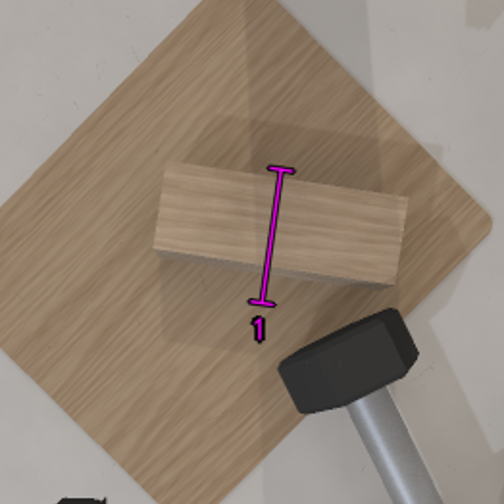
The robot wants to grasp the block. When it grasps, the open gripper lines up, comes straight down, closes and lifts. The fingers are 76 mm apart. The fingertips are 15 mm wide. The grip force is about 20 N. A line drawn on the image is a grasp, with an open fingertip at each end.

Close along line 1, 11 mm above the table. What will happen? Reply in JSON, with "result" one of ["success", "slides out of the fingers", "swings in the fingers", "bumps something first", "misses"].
{"result": "success"}
